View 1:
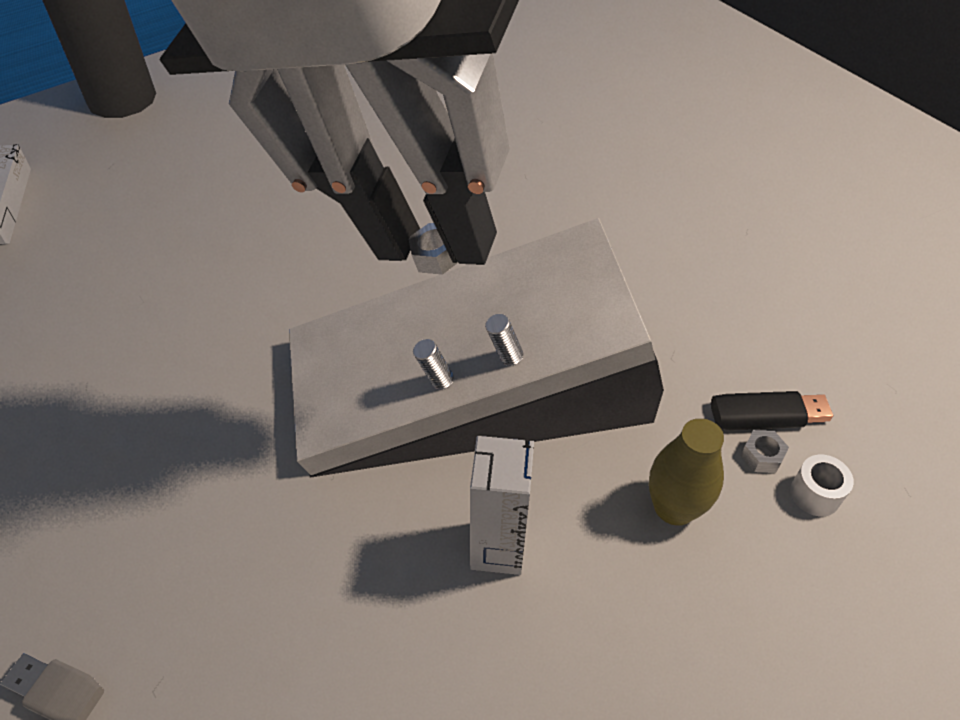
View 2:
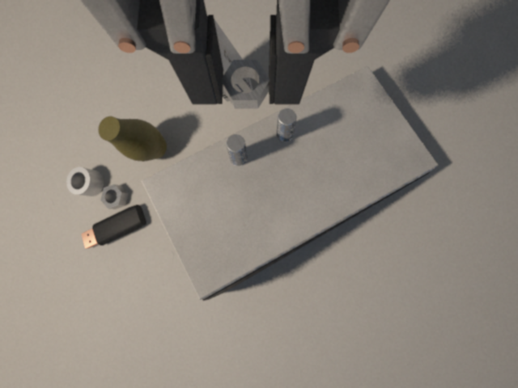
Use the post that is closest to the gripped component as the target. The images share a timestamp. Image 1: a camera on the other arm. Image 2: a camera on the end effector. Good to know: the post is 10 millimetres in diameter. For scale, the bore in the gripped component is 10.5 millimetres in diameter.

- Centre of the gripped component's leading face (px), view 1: (439, 257)
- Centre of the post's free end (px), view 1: (497, 323)
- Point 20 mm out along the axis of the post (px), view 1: (482, 290)
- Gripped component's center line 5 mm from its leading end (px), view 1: (435, 247)
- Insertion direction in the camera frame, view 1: [0.29, 0.56, 0.78]
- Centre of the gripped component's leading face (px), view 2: (246, 89)
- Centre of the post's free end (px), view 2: (235, 142)
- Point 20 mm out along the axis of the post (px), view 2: (232, 125)
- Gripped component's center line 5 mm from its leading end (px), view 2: (245, 84)
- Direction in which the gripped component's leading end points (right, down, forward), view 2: [0.03, 0.16, 0.99]
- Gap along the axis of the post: 43.6 mm
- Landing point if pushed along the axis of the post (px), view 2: (250, 134)
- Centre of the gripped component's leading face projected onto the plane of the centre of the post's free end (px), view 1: (475, 331)

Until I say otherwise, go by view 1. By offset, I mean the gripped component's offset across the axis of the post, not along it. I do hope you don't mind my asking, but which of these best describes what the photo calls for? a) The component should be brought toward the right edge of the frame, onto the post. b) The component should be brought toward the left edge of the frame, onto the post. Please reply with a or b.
a

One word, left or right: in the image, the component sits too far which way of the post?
left

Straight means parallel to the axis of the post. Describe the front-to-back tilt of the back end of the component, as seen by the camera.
Leaning away from the camera

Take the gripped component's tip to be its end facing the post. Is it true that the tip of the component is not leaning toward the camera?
No

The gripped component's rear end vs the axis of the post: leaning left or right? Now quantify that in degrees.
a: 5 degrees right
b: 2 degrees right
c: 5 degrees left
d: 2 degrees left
a

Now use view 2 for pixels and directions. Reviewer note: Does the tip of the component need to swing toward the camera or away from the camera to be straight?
The tip needs to swing 5° toward the camera.

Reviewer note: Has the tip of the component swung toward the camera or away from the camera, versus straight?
The tip has swung 5° away from the camera.
